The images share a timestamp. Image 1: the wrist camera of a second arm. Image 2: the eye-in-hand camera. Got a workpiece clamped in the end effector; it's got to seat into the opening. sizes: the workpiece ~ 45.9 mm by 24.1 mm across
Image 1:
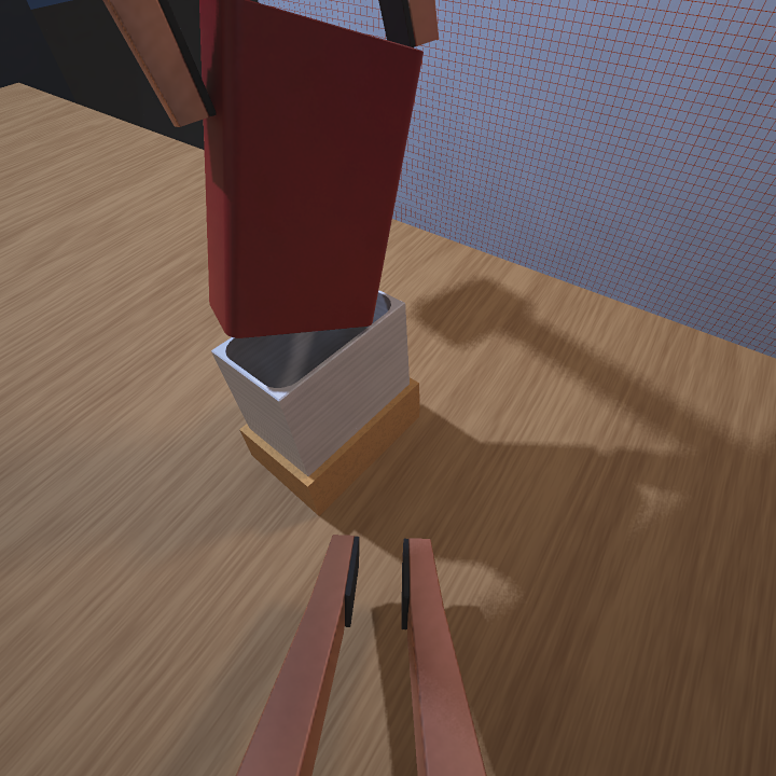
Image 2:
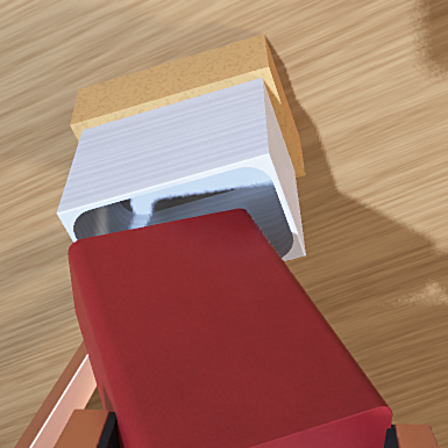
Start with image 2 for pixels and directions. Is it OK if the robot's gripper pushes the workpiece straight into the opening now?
No. Tilt the workpiece's rear end 19 degrees to the left and 7 degrees away from the viewer, pivoting on its leading end. Twist it 19 degrees anticlockwise, as seen from its rear end. Shift the workpiece 4.7 mm to the right. Then push it straight in.
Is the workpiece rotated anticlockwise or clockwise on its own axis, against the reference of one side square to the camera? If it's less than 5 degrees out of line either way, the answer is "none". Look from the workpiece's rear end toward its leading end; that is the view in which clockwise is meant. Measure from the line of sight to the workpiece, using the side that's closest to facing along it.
Clockwise
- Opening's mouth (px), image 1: x=311, y=325
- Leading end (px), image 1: x=294, y=313
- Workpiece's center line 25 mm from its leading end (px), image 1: x=300, y=233
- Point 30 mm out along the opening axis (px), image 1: x=290, y=243
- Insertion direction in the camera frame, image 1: [0.06, 0.66, 0.75]
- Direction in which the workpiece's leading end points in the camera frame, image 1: [-0.20, 0.81, 0.55]
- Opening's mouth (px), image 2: x=185, y=235
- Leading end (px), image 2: x=164, y=262
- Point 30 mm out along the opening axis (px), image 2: x=178, y=318
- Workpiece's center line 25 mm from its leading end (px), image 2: x=194, y=324
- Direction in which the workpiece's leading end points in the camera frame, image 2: [-0.39, -0.45, 0.80]
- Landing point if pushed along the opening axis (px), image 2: x=166, y=241
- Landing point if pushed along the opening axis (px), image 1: x=299, y=334
